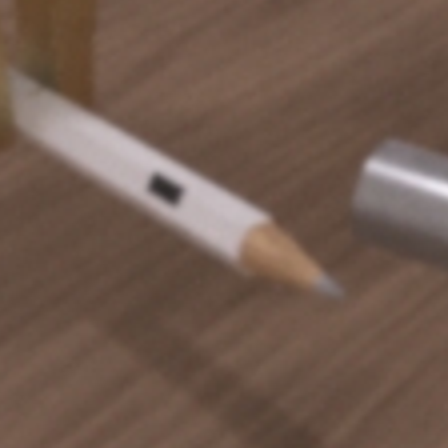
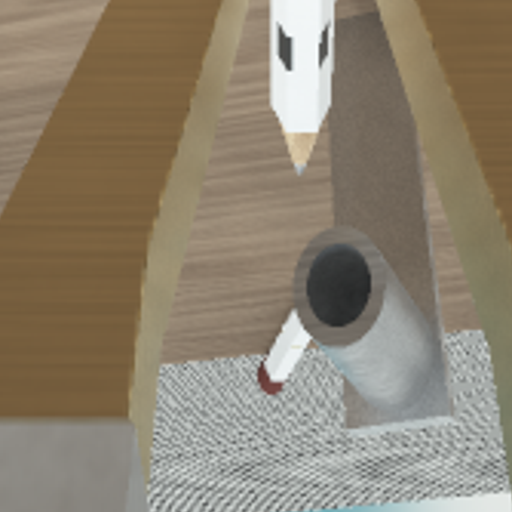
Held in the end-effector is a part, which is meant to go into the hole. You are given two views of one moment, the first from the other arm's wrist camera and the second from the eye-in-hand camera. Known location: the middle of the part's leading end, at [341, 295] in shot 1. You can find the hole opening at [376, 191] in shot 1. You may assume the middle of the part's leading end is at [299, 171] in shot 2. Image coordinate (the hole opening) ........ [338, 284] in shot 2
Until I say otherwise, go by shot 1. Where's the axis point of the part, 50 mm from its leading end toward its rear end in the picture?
[151, 183]

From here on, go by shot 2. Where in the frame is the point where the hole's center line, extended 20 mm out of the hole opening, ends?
[300, 234]

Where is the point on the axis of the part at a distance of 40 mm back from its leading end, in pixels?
[302, 33]

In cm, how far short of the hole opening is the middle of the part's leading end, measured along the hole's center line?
0.2 cm

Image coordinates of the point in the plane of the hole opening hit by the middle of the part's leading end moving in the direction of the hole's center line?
[302, 176]

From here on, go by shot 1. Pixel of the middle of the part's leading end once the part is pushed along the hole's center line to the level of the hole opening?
[351, 299]

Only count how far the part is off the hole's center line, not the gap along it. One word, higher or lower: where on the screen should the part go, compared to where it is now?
higher

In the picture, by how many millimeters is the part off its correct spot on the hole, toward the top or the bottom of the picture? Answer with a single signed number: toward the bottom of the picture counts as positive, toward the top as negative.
+17 mm

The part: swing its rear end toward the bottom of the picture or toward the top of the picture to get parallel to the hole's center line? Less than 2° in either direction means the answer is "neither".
down

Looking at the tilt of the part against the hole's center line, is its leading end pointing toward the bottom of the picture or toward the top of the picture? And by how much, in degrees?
down, 8°

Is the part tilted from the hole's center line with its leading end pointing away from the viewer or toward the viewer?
toward

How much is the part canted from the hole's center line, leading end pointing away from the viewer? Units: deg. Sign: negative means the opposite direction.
-19

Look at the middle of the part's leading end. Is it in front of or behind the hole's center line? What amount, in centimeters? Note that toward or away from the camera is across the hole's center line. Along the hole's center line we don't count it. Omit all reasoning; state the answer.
behind, 0.5 cm

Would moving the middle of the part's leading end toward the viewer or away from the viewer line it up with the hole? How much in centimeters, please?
toward, 0.5 cm

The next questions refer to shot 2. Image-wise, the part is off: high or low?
High

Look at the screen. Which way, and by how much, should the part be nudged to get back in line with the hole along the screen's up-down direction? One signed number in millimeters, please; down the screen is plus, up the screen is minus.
+17 mm

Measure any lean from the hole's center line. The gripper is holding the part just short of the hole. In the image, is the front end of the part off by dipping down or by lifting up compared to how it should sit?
down

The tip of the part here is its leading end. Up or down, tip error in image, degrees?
Down 5°
